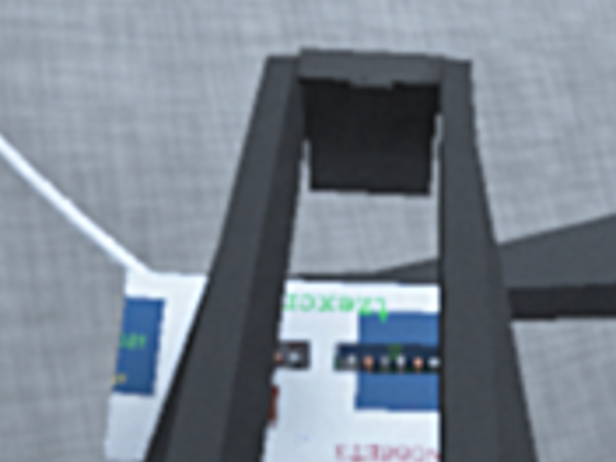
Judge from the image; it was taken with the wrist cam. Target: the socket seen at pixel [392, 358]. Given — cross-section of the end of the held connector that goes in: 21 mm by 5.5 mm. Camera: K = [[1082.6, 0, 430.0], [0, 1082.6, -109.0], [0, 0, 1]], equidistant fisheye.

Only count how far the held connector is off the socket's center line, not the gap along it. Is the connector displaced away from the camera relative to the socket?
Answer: Yes
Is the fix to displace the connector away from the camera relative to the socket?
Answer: No
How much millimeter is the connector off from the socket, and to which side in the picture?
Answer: 1.9 mm to the left
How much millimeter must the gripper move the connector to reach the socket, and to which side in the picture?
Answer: 1.9 mm to the right
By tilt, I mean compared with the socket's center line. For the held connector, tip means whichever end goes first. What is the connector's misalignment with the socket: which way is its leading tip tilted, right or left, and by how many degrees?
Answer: Left, 2 degrees
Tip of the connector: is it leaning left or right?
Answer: Left.
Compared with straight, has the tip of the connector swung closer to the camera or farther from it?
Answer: closer
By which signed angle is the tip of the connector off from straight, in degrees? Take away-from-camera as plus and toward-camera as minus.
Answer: -12°
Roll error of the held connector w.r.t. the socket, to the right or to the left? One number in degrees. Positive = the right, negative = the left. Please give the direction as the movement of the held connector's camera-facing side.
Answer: -1
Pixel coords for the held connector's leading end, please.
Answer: (370, 183)
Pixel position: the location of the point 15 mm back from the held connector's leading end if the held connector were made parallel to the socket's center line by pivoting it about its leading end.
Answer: (368, 143)
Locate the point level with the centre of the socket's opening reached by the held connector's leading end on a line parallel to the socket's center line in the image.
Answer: (374, 235)
